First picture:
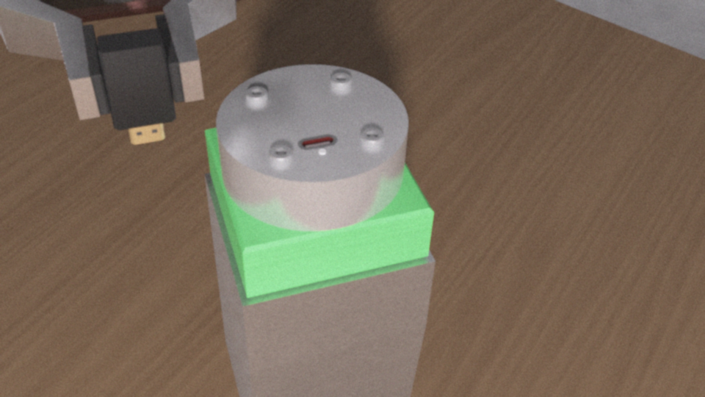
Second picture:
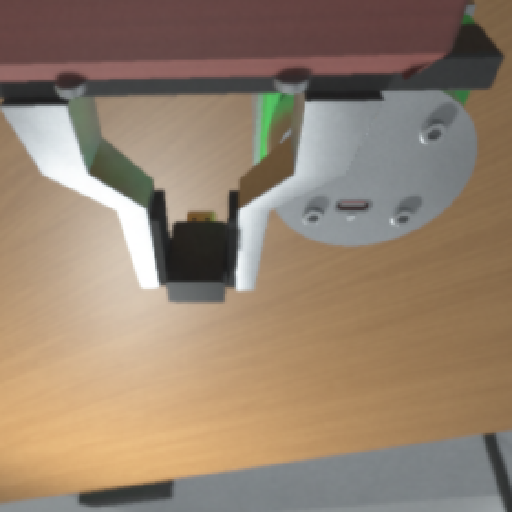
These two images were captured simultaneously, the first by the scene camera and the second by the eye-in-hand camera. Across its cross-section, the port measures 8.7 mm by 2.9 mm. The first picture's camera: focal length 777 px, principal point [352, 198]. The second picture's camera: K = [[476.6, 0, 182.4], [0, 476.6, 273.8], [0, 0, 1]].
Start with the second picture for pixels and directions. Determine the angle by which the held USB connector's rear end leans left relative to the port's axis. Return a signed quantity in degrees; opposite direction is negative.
-1
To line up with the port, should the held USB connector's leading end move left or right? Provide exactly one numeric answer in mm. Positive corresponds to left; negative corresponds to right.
-42
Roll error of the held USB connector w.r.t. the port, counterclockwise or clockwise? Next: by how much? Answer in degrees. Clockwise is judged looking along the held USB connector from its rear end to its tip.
0°
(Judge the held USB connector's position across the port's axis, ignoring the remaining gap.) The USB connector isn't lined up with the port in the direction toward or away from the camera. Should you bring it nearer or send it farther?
Farther
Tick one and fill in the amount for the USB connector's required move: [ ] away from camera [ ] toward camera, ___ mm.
Away from camera, 9 mm
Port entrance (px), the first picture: [317, 142]
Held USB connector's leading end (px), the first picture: [148, 139]
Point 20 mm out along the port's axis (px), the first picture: [317, 78]
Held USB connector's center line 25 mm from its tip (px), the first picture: [132, 52]
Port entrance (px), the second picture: [353, 206]
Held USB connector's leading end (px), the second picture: [201, 214]
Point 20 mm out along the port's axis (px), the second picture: [364, 257]
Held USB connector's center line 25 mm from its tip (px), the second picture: [196, 282]
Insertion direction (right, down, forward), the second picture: [0.08, -0.75, 0.66]
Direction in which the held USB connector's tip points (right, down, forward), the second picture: [0.08, -0.75, 0.66]
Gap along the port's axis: 8 mm
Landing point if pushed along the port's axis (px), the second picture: [203, 196]
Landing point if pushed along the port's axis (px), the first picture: [152, 164]
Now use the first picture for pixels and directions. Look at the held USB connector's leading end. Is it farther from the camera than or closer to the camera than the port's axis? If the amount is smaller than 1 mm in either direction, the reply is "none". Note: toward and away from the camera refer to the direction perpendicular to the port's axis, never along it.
Closer
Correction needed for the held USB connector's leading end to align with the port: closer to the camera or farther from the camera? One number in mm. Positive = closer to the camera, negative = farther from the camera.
-3
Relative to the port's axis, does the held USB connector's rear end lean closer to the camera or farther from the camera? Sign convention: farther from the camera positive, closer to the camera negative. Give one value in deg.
0
